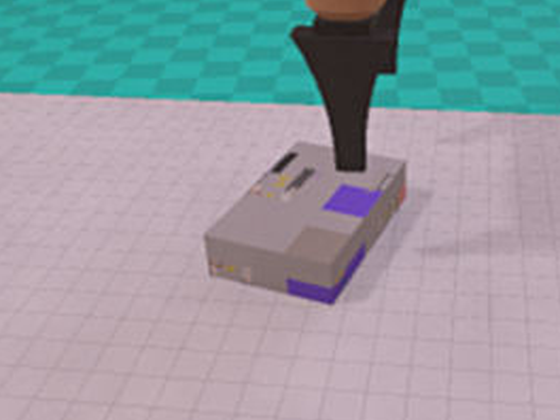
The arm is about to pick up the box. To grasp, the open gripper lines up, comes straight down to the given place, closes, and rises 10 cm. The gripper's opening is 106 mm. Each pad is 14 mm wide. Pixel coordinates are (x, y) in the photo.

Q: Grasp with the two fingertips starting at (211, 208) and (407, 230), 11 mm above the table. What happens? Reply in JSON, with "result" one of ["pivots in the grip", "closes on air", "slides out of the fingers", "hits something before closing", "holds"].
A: {"result": "holds"}
